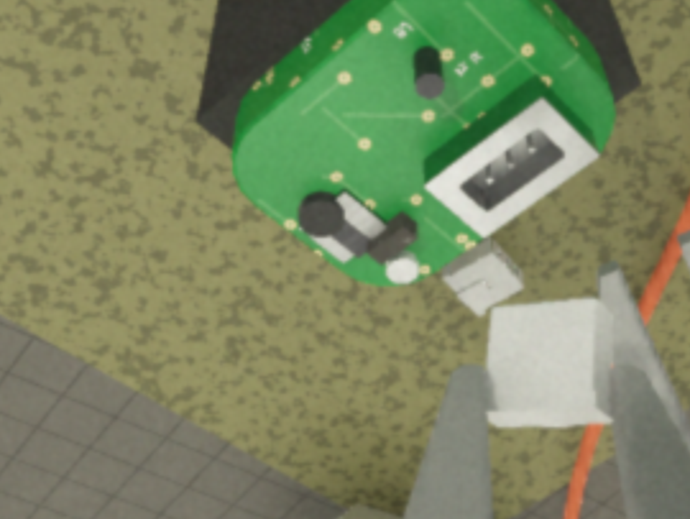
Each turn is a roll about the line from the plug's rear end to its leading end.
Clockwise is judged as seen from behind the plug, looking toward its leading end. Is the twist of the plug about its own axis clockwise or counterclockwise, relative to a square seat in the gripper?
counterclockwise
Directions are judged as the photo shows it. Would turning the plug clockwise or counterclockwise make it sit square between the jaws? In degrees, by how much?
30° clockwise
